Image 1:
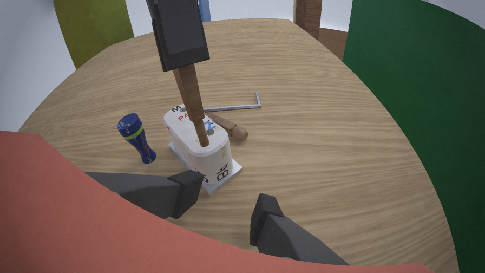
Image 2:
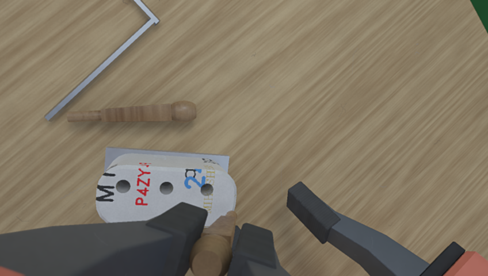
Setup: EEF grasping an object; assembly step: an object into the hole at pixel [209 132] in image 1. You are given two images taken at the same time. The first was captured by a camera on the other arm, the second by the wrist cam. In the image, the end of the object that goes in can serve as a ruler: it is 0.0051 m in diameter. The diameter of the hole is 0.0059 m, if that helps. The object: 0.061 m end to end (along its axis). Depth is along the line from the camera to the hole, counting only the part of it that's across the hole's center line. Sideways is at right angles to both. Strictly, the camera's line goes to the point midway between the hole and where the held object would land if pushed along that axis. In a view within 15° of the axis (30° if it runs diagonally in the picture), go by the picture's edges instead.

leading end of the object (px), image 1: (205, 144)
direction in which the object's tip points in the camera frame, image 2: [0.06, 0.04, 1.00]
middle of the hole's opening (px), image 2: (206, 189)
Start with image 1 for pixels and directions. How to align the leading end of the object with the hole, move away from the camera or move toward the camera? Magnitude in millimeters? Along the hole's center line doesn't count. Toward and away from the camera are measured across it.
14.5 mm away
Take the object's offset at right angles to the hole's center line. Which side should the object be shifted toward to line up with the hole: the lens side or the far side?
the far side
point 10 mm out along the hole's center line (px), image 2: (210, 196)
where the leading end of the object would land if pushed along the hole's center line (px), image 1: (207, 150)
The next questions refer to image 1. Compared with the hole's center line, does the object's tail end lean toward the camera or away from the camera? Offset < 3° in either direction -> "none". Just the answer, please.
away
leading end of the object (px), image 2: (231, 216)
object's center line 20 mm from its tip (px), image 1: (194, 110)
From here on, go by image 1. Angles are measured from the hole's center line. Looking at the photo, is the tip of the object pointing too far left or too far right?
It's pointing too far right.
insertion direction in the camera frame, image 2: [-0.26, -0.11, 0.96]
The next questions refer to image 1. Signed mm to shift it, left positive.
-4.5 mm
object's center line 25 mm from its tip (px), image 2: (224, 230)
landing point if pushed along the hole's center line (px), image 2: (229, 212)
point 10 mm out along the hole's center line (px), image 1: (206, 120)
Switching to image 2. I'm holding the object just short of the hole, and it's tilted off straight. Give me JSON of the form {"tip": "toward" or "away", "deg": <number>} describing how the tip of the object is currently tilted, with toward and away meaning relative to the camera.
{"tip": "away", "deg": 17}
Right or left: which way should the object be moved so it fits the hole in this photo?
left
